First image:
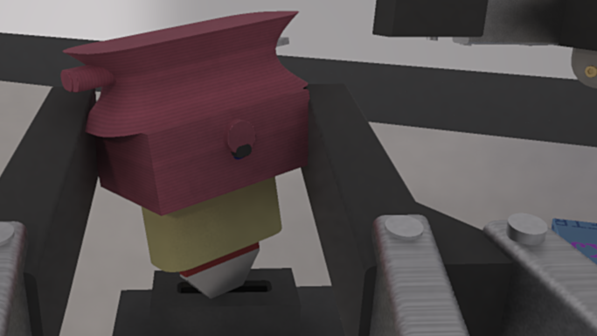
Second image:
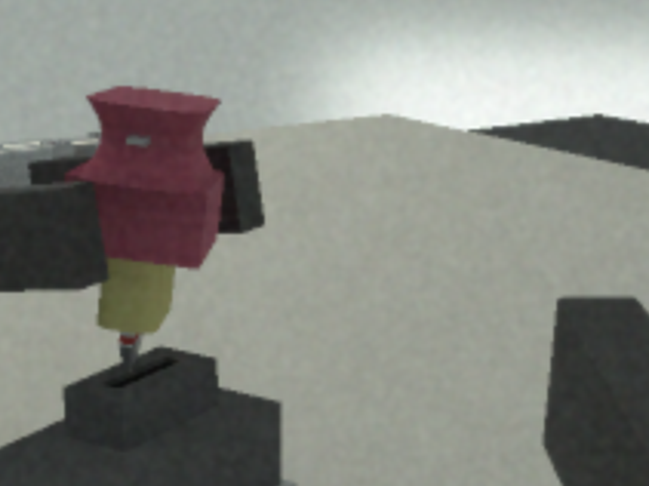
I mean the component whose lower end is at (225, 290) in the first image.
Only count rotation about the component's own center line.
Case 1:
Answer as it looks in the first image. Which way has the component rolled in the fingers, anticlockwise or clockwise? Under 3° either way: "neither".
anticlockwise
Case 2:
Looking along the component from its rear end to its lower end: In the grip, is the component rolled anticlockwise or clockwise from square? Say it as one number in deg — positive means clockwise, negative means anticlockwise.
-30.7
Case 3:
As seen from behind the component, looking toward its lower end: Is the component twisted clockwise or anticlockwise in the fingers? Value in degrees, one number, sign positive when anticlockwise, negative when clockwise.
30.7
